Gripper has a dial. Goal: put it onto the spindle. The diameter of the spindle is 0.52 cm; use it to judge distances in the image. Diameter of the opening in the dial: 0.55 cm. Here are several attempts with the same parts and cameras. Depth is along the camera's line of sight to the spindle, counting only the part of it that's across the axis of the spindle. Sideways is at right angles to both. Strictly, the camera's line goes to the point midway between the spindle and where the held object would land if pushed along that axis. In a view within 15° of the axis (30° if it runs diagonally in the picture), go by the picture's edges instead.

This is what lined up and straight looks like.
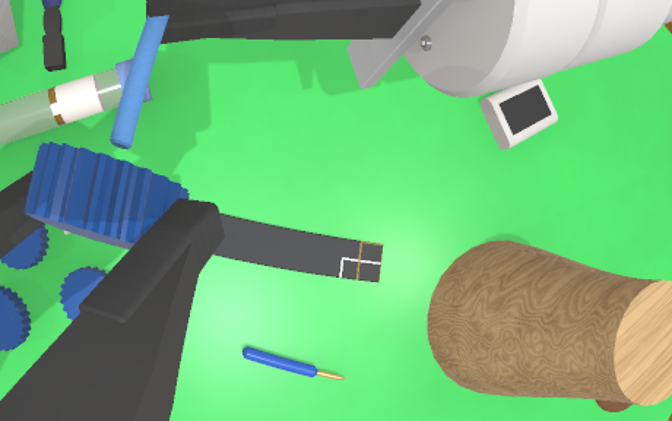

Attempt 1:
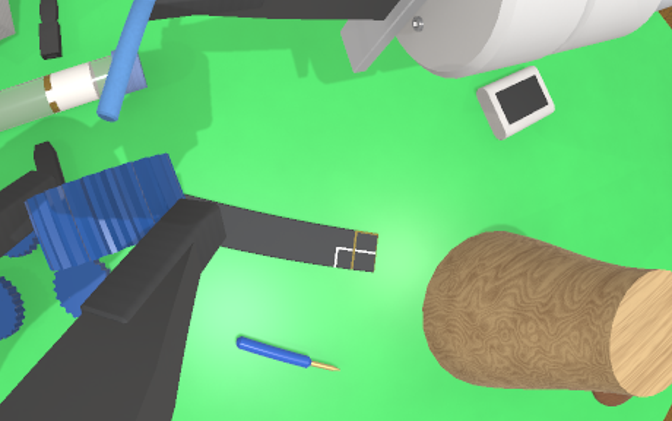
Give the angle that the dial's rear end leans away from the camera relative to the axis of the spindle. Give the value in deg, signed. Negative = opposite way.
4

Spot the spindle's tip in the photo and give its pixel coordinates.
(106, 118)

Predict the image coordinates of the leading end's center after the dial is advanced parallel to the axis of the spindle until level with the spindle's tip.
(110, 121)

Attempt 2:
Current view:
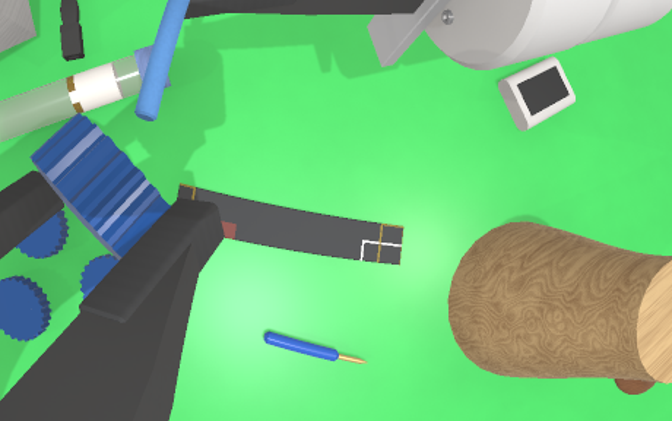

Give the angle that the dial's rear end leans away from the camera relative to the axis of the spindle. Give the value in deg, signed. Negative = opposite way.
-2

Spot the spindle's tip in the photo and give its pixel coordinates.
(145, 117)

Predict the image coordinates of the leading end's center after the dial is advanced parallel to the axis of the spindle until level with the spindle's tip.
(141, 120)

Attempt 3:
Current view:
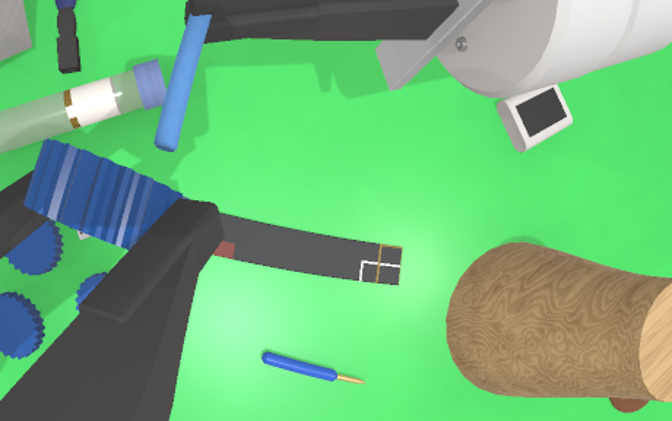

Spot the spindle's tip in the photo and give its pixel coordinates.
(164, 148)

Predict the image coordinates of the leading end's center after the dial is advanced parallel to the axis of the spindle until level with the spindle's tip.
(124, 142)

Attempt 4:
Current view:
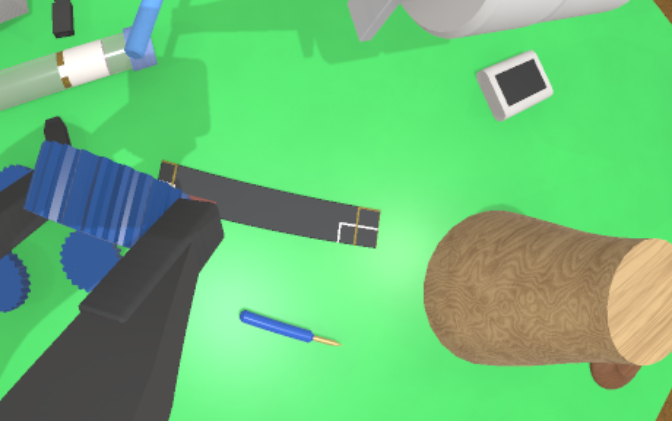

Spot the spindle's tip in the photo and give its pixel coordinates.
(133, 54)

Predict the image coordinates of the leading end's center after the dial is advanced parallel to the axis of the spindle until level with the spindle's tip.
(146, 58)
